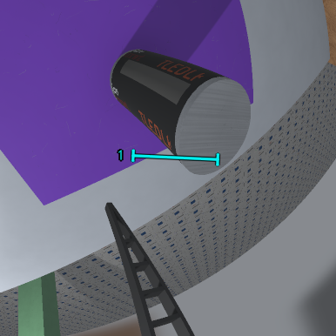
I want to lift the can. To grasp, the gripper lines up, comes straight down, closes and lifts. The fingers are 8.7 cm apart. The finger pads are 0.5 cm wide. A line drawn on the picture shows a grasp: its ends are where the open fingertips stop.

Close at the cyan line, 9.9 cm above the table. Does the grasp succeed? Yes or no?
No
